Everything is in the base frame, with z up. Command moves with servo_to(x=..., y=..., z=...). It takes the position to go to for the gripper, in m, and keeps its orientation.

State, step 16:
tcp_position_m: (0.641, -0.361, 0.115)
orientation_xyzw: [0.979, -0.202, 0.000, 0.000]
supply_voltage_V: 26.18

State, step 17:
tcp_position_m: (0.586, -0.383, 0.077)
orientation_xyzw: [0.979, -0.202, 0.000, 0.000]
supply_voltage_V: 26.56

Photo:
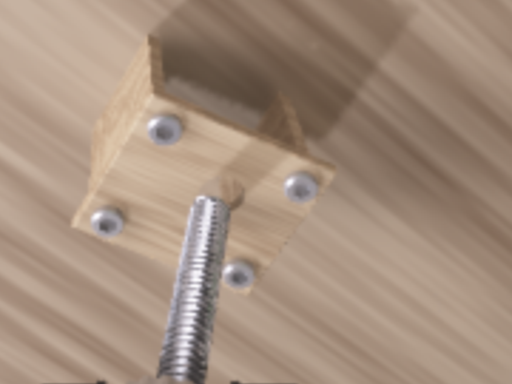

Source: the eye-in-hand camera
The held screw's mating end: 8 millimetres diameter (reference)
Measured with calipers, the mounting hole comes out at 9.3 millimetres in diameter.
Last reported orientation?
[0.979, -0.202, 0.000, 0.000]

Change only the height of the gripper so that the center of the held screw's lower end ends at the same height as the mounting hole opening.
servo_to(x=0.586, y=-0.383, z=0.075)

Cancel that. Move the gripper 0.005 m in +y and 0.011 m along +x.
servo_to(x=0.597, y=-0.378, z=0.077)
